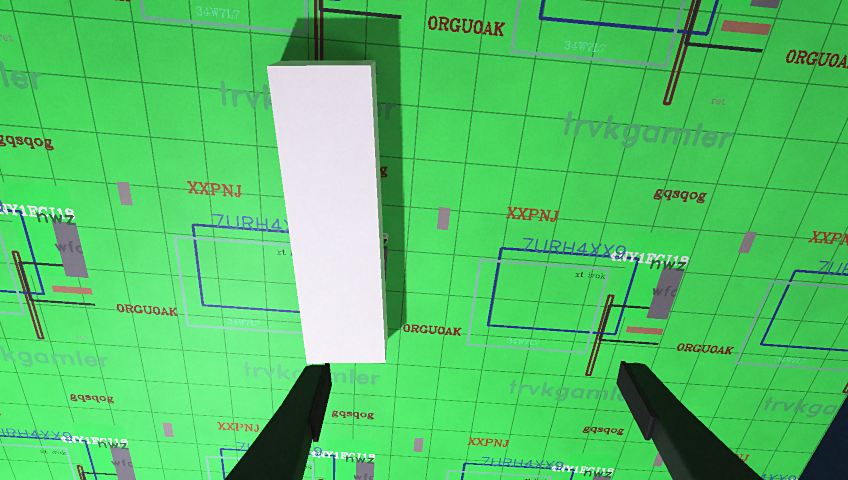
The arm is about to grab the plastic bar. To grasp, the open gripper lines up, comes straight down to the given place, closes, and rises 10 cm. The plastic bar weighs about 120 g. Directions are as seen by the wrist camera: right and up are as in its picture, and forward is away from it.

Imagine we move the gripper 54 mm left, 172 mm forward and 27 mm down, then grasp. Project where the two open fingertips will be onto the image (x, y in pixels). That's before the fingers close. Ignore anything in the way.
(291, 338) and (397, 338)

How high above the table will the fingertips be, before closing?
9 mm

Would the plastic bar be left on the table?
No

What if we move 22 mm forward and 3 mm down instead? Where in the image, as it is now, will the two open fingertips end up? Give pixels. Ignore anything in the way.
(348, 362) and (582, 361)

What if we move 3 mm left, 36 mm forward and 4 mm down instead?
(345, 354) and (556, 353)

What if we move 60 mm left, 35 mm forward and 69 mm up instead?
(133, 87) and (346, 85)

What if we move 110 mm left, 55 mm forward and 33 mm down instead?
(12, 431) and (197, 430)
